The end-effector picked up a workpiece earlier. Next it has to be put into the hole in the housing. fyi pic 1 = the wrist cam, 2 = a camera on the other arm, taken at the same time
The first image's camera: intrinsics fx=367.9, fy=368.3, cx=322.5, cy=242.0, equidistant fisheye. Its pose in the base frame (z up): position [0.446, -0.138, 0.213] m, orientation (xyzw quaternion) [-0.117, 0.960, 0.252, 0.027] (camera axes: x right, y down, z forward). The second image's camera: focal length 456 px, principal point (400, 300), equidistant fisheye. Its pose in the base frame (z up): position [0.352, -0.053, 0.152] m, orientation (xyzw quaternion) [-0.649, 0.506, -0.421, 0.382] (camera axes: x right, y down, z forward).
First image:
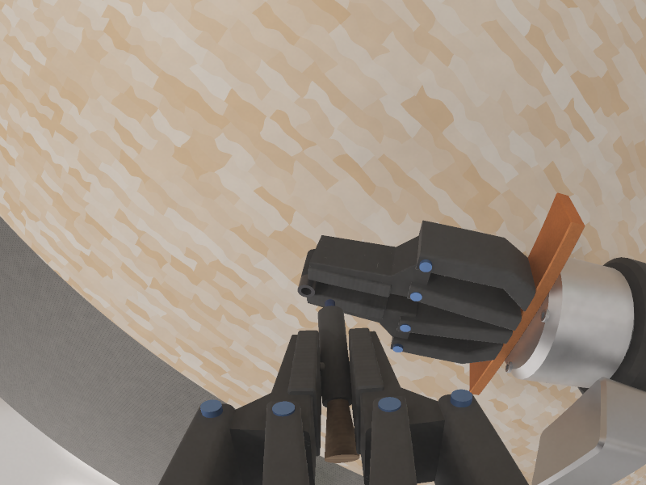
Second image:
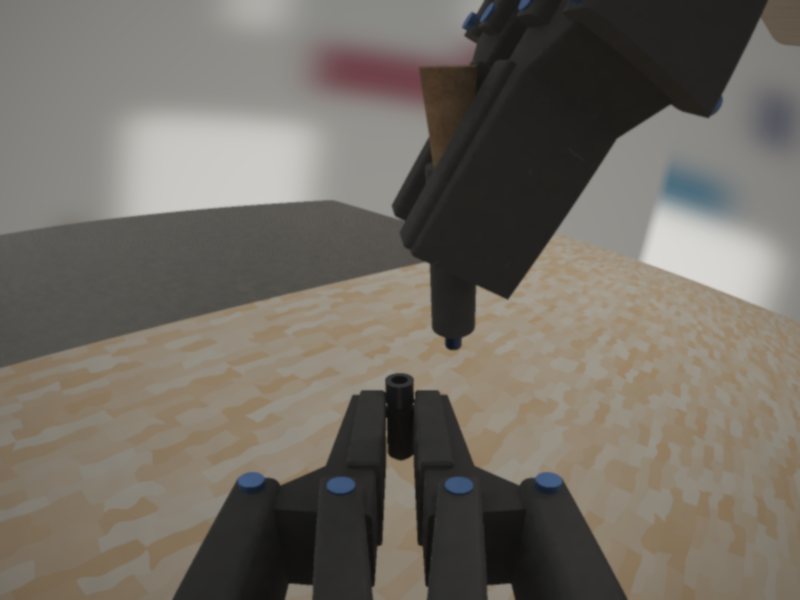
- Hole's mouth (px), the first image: (306, 291)
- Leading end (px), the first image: (329, 302)
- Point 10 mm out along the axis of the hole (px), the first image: (301, 310)
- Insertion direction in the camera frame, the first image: [0.15, -0.62, 0.77]
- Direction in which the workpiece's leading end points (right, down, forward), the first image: [-0.05, -0.67, 0.74]
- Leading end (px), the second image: (453, 345)
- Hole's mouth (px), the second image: (399, 379)
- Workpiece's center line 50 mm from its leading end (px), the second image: (449, 95)
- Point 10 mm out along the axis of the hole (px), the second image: (398, 342)
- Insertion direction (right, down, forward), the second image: [0.02, 0.94, 0.34]
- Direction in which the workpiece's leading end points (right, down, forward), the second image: [0.06, 0.85, 0.52]
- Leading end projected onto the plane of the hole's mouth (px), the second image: (451, 402)
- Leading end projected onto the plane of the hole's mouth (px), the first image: (334, 274)

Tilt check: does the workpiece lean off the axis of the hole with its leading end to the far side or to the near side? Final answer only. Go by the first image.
Near side

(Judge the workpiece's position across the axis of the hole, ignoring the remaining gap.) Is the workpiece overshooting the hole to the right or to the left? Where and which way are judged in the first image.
right

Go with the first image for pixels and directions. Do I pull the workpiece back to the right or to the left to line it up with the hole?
left

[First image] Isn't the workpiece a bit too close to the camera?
Yes

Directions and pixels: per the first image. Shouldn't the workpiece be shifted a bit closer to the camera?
No

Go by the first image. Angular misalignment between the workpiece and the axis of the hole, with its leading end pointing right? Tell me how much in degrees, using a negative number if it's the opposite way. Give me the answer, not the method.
-12

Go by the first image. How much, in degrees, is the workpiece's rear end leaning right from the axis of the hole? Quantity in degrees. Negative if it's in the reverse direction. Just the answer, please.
12

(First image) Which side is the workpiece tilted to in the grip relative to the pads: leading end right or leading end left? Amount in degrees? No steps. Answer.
Left, 2°
